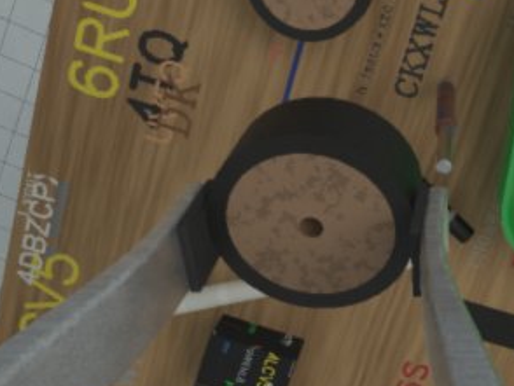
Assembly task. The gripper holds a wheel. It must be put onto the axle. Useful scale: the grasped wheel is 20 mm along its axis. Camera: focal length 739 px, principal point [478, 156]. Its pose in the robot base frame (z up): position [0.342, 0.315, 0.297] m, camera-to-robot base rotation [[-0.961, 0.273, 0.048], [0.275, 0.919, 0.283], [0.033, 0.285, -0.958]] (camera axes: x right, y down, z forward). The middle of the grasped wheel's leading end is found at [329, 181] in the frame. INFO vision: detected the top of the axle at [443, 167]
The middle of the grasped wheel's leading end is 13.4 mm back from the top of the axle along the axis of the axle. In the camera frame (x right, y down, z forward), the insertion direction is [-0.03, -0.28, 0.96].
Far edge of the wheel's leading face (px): [312, 255]
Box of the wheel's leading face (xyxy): [234, 96, 423, 257]
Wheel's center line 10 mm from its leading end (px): [320, 204]
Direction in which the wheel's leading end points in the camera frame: [0.02, -0.48, 0.88]
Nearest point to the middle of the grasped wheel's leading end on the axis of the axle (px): [443, 184]
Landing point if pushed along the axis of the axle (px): [337, 165]
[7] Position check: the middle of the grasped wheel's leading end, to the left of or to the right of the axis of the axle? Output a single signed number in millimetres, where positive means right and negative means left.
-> -26.8
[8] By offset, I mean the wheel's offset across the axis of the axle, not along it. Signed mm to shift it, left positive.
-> -26.8 mm
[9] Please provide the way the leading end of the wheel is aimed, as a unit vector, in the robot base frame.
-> [-0.11, -0.19, -0.98]
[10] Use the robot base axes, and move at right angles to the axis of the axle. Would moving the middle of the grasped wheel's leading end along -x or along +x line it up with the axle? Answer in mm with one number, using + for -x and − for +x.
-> +26.4
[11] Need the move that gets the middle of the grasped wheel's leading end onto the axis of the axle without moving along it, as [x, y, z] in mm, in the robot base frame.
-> [-26.4, 8.5, 0.0]
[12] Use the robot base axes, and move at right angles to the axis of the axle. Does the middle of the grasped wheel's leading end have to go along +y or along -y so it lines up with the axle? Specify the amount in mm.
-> +y, 8.5 mm
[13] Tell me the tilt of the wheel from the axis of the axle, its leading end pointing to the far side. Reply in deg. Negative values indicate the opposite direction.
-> -13
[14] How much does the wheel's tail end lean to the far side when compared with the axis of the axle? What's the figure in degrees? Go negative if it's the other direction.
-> +13
